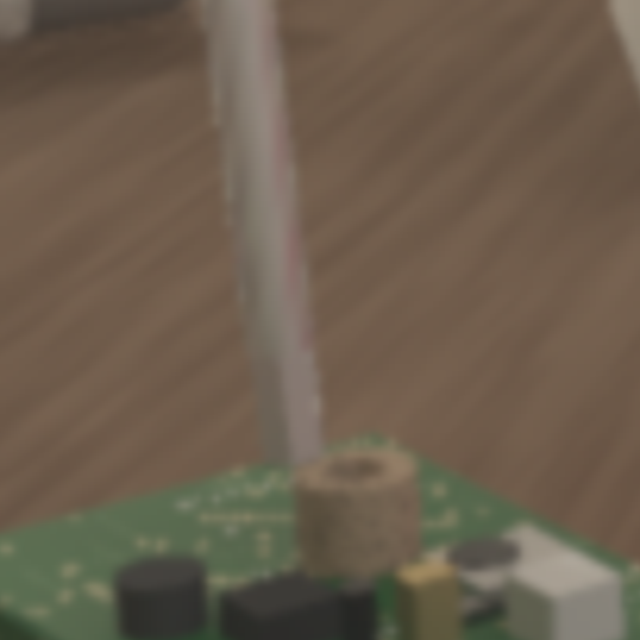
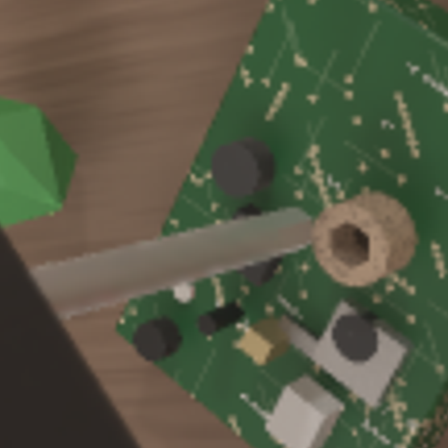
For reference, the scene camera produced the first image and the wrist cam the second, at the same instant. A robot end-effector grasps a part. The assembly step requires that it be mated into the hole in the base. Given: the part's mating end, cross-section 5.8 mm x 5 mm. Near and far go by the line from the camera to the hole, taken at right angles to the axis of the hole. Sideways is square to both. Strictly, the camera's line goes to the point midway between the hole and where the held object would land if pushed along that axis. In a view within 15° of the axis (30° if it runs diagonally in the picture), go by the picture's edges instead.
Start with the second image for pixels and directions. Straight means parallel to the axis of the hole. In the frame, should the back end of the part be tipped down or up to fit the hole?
down
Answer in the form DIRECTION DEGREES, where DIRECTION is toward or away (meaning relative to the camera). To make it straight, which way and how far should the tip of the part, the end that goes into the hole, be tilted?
toward 3
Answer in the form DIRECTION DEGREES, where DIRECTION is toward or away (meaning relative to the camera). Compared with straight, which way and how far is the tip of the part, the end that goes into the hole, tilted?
away 3
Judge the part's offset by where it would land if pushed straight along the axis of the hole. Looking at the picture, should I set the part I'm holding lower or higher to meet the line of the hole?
lower
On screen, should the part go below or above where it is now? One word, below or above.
below
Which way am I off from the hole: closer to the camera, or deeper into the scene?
Deeper into the scene.
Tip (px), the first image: (295, 460)
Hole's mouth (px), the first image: (354, 469)
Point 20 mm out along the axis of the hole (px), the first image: (341, 251)
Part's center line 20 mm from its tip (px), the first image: (267, 236)
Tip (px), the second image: (297, 228)
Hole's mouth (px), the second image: (349, 245)
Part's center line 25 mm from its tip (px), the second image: (197, 254)
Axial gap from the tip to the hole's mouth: 2.7 mm
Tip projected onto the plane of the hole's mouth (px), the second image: (307, 223)
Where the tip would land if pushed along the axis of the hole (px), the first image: (297, 490)
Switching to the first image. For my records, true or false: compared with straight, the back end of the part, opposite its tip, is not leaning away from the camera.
False
